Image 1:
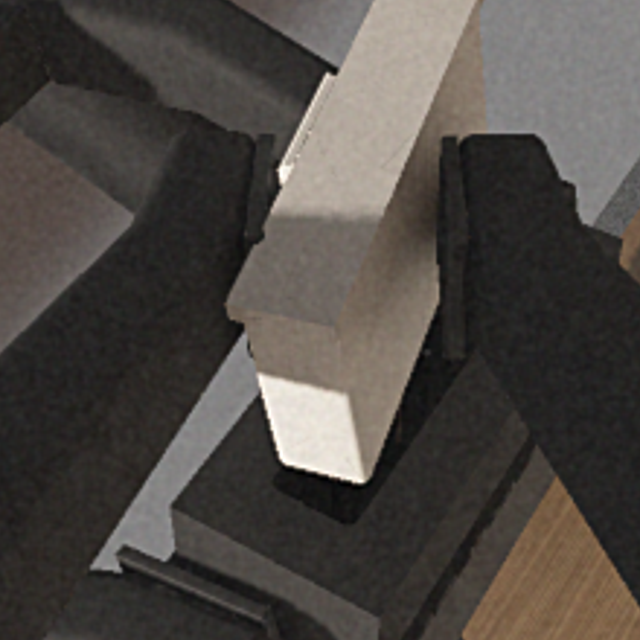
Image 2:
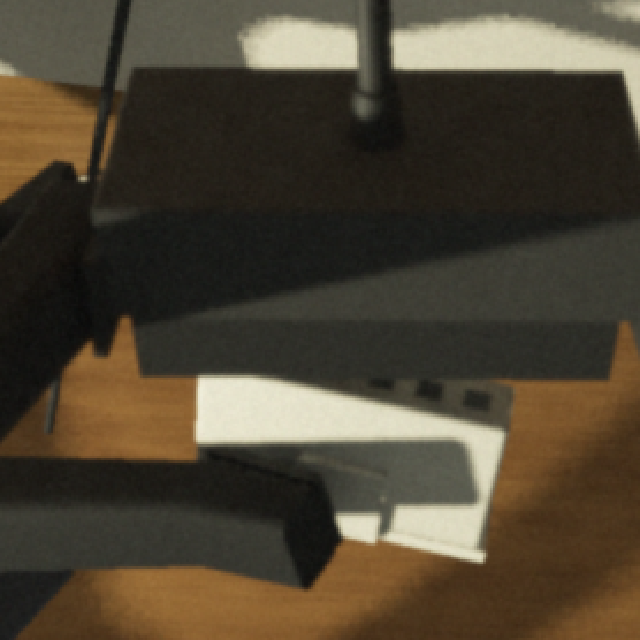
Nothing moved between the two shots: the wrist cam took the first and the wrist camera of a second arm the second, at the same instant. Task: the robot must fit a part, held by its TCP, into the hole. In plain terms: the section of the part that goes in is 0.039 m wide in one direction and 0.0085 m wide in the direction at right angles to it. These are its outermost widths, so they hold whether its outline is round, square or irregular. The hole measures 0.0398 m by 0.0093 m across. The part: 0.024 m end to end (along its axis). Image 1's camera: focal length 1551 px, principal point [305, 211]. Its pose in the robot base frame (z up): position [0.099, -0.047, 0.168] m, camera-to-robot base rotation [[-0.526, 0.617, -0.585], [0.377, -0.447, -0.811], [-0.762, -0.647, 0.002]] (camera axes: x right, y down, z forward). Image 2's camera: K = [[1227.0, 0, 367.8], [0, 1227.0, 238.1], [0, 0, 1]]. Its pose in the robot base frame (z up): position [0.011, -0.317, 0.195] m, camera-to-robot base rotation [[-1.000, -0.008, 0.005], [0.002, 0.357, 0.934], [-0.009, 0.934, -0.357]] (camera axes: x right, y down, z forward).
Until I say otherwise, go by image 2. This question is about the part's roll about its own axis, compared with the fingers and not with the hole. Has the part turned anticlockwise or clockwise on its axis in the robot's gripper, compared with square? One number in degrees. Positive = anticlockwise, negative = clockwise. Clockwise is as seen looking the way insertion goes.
-19.0

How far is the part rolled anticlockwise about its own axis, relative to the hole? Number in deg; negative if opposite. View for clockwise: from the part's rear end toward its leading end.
10.9

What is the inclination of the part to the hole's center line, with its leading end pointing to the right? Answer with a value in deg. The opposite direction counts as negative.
6.0

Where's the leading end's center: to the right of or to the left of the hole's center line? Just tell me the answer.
Left

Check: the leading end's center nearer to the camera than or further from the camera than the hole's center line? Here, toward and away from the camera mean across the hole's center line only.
Nearer

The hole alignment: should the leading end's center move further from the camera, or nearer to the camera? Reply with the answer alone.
Further

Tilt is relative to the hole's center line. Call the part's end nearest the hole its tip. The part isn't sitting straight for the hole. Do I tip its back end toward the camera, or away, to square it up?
Away
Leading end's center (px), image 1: [392, 304]
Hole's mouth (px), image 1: [412, 362]
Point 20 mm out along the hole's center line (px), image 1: [419, 226]
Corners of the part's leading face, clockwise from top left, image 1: [412, 151], [491, 165], [367, 486], [278, 463]
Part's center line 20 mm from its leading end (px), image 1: [370, 163]
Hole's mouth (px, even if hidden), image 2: [375, 308]
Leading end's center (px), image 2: [358, 374]
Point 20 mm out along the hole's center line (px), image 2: [374, 417]
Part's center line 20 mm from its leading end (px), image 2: [343, 482]
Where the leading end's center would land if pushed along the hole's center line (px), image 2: [358, 317]
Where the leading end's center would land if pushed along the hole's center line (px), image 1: [389, 370]

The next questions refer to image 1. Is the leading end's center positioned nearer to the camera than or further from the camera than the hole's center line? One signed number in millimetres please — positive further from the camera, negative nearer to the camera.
-1.0

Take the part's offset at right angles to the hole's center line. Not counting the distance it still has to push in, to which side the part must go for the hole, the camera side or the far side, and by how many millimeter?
To the far side, 1.0 mm.
